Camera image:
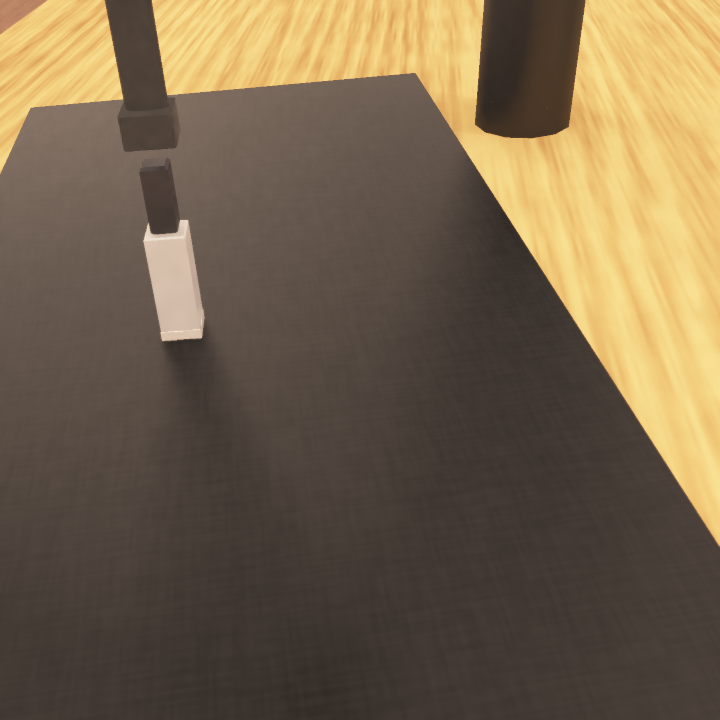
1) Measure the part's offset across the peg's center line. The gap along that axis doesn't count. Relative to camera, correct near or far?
Far
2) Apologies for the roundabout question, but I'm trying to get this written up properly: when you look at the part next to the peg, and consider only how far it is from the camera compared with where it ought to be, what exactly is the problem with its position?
It's too close to the camera
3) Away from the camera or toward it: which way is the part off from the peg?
toward
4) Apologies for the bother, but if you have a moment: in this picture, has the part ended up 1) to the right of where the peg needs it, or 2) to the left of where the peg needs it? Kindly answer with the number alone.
1
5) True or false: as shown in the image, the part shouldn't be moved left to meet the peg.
False
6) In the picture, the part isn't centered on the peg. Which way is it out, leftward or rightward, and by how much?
Rightward, 0.8 mm
